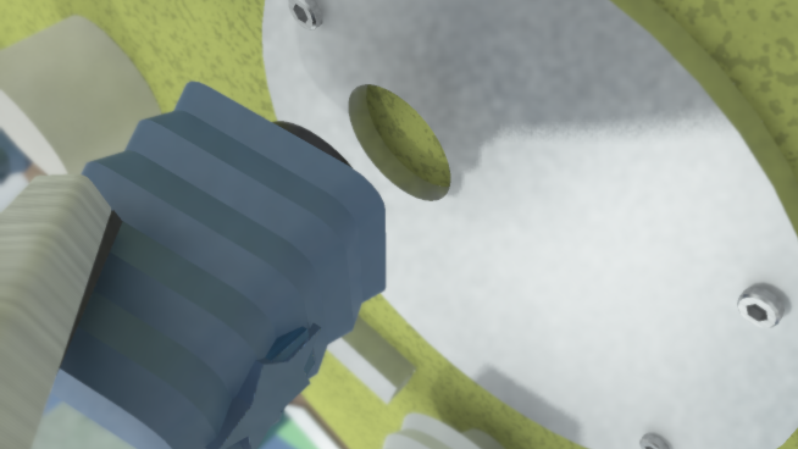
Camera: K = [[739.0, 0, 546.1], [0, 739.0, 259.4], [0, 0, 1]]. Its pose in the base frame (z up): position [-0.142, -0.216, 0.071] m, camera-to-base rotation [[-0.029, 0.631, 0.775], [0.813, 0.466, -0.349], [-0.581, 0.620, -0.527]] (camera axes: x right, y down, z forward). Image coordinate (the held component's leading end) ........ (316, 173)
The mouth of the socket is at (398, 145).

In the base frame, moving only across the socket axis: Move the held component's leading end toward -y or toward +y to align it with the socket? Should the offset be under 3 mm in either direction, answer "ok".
+y
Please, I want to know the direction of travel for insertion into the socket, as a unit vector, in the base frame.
[0.00, 0.00, -1.00]
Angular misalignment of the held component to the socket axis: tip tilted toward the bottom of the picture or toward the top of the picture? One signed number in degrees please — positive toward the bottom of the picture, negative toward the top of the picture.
-7
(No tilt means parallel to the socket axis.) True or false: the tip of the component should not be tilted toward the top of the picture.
True
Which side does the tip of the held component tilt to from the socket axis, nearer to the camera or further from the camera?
Further
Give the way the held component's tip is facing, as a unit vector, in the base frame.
[-0.05, -0.13, -0.99]
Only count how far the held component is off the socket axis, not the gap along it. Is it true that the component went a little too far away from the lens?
Yes
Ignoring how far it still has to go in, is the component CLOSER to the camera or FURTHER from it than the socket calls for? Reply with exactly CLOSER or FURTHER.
FURTHER
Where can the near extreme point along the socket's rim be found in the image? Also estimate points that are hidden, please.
(427, 124)
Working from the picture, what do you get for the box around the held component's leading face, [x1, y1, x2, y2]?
[262, 120, 369, 220]
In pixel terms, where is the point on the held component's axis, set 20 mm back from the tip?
(233, 256)
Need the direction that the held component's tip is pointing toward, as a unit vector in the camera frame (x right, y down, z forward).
[0.47, -0.71, 0.53]
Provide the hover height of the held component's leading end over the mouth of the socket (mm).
12.8
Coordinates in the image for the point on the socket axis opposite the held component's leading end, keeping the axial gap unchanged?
(344, 187)
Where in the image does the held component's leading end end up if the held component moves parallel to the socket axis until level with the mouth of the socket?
(369, 133)
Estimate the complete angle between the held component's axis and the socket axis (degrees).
8
